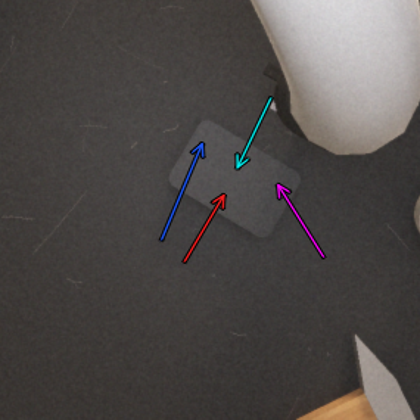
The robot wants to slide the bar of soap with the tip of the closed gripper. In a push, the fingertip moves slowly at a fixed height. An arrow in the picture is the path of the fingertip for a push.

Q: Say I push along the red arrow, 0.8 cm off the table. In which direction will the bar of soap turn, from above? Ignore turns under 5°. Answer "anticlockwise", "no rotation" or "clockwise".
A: no rotation
